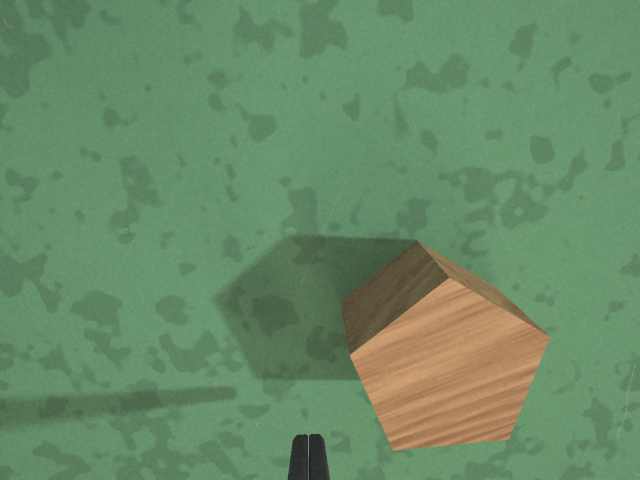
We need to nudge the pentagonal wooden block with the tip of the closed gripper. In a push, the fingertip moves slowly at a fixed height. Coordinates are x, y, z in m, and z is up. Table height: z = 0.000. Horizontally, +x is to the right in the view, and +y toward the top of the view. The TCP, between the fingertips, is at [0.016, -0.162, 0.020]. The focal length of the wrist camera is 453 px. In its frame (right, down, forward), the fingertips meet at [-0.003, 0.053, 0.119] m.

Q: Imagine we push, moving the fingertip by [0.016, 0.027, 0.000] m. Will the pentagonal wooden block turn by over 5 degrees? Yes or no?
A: Yes

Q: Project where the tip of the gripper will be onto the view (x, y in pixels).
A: [373, 346]

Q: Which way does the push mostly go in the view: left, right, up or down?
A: up

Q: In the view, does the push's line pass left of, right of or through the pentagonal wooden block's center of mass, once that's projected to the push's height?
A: Left of it
